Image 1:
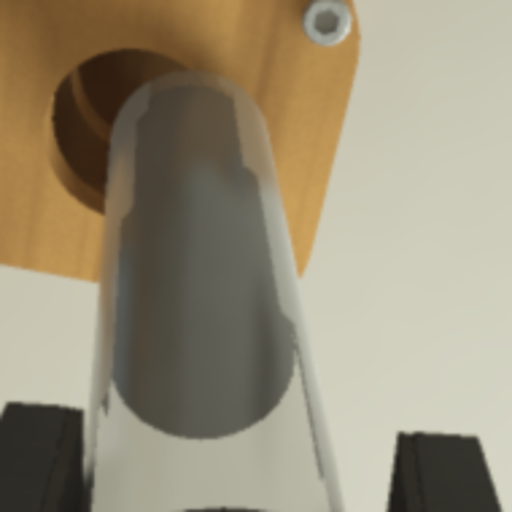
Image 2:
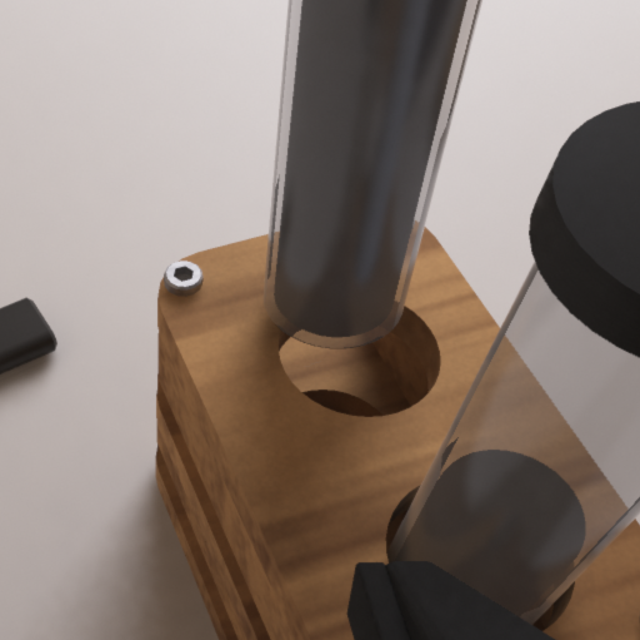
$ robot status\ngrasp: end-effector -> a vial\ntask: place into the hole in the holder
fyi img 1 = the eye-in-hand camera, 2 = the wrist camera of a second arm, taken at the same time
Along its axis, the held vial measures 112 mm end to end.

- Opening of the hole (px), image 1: (132, 137)
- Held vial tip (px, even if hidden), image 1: (189, 146)
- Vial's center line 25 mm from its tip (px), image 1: (193, 216)
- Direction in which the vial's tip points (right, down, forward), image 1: [0.02, -0.51, 0.86]
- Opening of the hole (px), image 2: (359, 350)
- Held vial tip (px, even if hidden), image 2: (332, 302)
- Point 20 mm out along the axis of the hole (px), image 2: (387, 259)
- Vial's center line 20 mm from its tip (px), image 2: (349, 198)
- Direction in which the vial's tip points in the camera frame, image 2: [0.06, 0.59, 0.80]
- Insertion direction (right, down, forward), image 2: [0.02, 0.53, 0.85]
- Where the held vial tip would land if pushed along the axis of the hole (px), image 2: (328, 315)
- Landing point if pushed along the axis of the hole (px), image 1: (191, 138)
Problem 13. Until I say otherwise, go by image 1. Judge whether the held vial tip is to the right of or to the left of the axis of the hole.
Right
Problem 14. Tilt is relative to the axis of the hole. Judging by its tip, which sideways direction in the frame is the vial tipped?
Left
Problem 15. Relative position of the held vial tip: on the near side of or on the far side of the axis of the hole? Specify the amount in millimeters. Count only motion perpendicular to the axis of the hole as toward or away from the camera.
2.1 mm to the near side
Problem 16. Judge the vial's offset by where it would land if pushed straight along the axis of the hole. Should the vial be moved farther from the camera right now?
Yes
